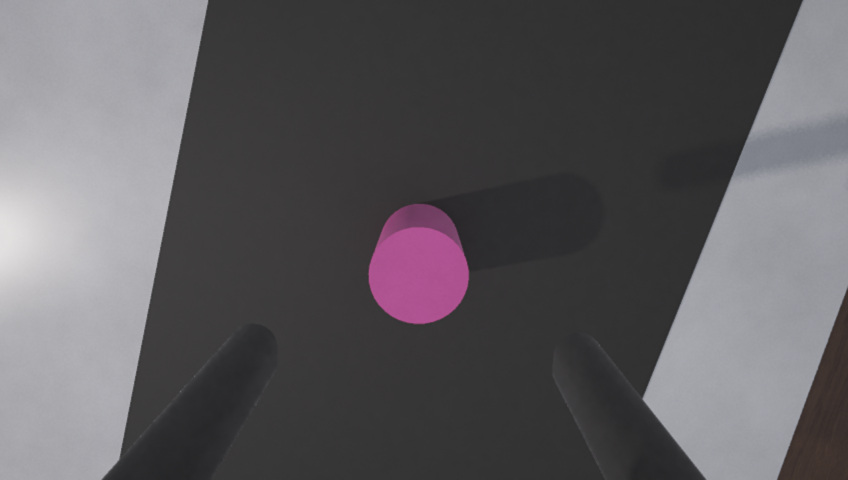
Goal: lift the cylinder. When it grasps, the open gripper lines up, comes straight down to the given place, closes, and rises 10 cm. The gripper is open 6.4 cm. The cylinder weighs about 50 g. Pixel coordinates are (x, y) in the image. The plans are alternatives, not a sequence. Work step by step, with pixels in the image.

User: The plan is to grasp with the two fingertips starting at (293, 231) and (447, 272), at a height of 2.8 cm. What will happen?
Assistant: Way in: a finger hits the cylinder at (466, 281).
Answer: A finger hits the cylinder on the way in.

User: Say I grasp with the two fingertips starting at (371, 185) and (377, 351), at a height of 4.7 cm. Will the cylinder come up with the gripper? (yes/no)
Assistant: Way in: clear.
The fingers overlap it by 1.0 cm from their tips.
They only catch its edge, so the first finger pushes it aside.
Answer: no

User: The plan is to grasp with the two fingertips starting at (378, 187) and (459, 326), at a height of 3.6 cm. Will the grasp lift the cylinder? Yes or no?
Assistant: Way in: clear.
The fingers overlap it by 2.1 cm from their tips.
Width at the pads: 3.4 cm
Once gripped, the pads press on it head-on.
Weight: about 50 g
Center of mass: (419, 257), 0.1 cm horizontally from the middle of where it's gripped
The pads can hold that.
Answer: Yes

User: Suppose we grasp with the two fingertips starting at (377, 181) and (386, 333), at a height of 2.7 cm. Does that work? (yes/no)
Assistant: Way in: clear.
The fingers overlap it by 2.9 cm from their tips.
They meet a corner or a slope.
That's too steep for friction to hold.
Answer: no

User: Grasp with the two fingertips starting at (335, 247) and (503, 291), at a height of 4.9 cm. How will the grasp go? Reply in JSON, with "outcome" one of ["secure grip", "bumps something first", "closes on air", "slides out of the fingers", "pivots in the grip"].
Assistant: Way in: clear.
The fingers overlap it by 0.8 cm from their tips.
Width at the pads: 3.4 cm
Once gripped, the pads press on it head-on.
Weight: about 50 g
Center of mass: (419, 257), 0.1 cm horizontally from the middle of where it's gripped
The pads can hold that.
Answer: {"outcome": "secure grip"}

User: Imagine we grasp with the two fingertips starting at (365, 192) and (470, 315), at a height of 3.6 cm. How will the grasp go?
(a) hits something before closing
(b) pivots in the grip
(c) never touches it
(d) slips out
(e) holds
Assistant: Way in: clear.
The fingers overlap it by 2.1 cm from their tips.
Width at the pads: 3.4 cm
Once gripped, the pads press on it head-on.
Weight: about 50 g
Center of mass: (419, 257), 0.2 cm horizontally from the middle of where it's gripped
The pads can hold that.
Answer: e
